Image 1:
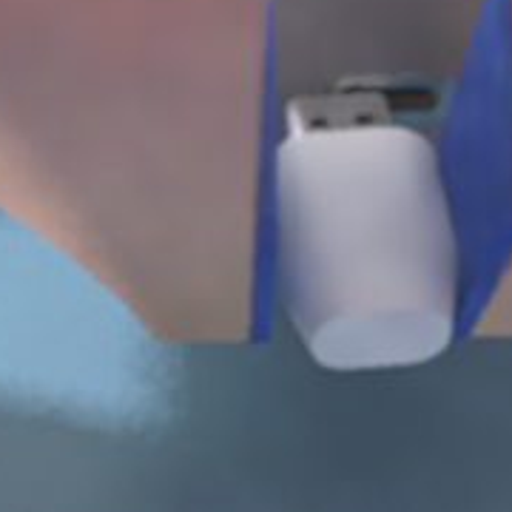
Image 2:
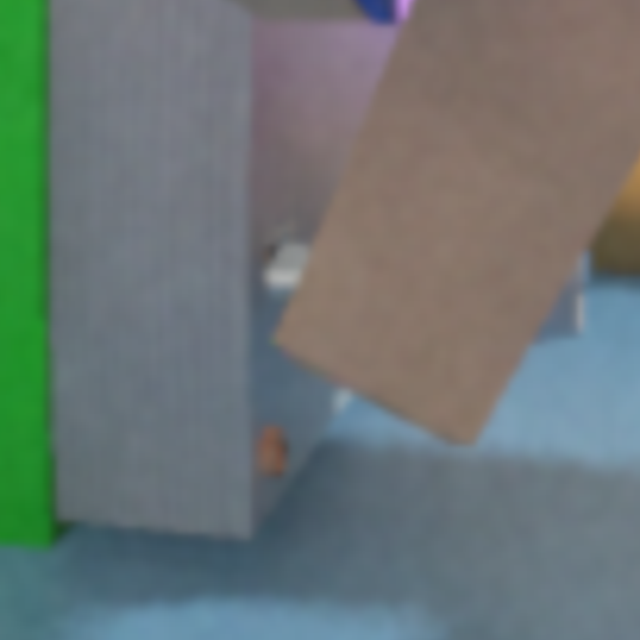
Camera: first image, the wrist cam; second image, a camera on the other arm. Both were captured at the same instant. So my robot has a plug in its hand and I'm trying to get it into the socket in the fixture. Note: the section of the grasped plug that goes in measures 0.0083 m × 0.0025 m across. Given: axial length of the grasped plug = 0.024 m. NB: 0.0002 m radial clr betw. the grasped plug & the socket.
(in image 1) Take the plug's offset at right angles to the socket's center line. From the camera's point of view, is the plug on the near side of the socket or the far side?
The near side.
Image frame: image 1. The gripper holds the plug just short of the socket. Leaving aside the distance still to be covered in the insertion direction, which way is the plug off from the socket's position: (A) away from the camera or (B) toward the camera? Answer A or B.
B
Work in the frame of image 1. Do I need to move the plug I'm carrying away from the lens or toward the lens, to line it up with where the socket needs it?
I need to move it away from the lens.
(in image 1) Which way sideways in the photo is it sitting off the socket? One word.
left
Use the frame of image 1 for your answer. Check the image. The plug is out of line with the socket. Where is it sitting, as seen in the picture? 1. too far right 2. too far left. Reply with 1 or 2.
2
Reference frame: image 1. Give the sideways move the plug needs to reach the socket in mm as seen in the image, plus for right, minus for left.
+4 mm
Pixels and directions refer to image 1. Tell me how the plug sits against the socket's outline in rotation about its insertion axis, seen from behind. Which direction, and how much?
Counterclockwise, 4 degrees
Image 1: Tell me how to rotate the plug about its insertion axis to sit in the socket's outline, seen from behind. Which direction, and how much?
Clockwise, 4 degrees
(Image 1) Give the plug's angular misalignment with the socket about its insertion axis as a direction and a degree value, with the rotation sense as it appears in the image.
anticlockwise 4 deg
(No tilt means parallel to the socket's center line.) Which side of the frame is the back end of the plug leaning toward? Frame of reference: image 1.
Right
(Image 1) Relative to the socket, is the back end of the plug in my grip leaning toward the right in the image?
Yes
